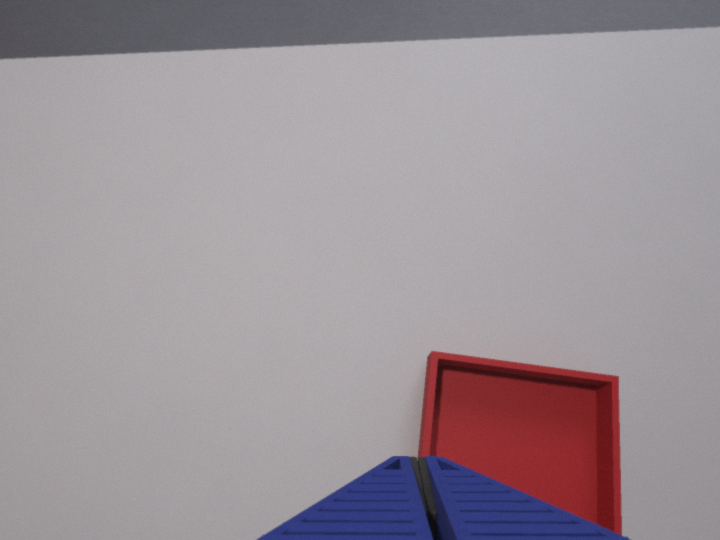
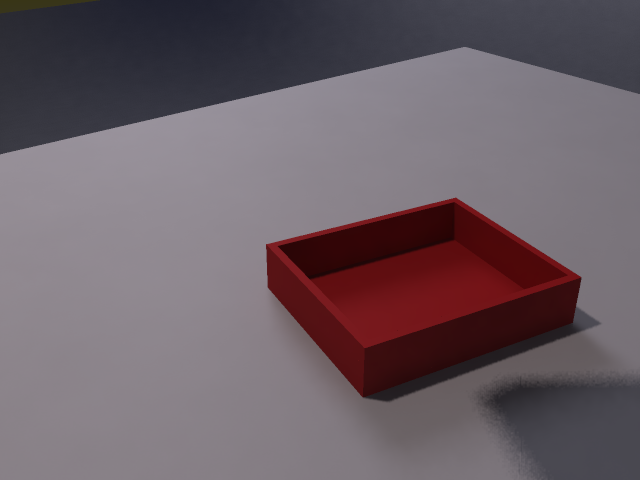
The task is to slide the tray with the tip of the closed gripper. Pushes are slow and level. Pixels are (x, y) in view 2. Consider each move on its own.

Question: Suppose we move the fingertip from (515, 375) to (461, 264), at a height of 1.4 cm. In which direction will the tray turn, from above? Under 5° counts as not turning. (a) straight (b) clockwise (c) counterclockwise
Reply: c

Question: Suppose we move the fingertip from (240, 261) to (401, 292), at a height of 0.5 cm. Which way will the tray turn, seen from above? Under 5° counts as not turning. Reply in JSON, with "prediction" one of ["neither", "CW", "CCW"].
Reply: {"prediction": "CCW"}

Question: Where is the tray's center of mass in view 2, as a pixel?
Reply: (415, 290)
